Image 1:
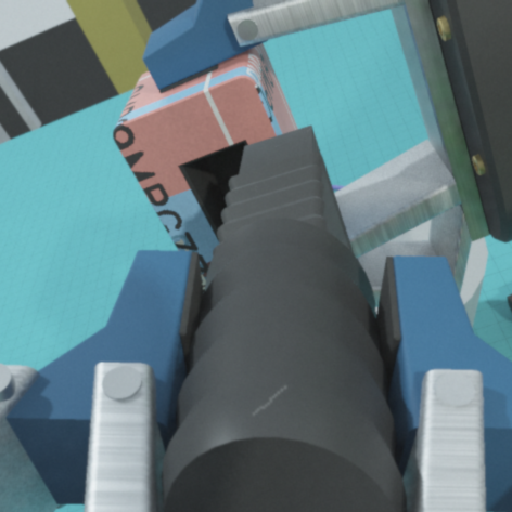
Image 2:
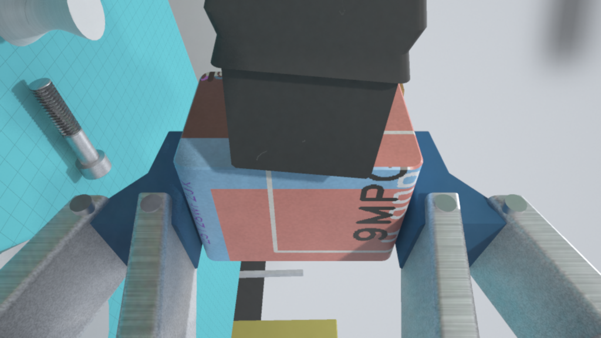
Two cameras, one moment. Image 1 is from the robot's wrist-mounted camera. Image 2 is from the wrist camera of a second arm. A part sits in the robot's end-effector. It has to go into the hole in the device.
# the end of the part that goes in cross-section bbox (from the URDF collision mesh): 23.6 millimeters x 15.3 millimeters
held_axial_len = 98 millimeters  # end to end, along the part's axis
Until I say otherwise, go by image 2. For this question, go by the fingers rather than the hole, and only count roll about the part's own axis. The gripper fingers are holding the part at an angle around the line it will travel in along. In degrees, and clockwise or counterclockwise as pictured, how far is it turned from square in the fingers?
19 degrees, counterclockwise
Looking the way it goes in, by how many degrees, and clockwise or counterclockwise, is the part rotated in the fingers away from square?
It's rotated 19° counterclockwise away from square.
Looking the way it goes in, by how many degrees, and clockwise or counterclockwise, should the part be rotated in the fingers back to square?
It should be rotated 19° clockwise back to square.
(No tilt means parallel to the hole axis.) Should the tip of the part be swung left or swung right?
It should be swung right.
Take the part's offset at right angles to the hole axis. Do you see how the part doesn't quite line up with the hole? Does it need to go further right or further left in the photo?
It needs to go further left.
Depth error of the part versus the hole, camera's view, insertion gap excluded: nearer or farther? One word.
nearer
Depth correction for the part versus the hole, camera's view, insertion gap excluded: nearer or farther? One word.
farther
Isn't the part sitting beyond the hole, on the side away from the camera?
No
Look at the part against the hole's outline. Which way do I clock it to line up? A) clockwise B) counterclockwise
B
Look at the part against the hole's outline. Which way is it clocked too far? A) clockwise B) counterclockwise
A
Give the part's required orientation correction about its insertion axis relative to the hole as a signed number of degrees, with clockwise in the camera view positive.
-3°
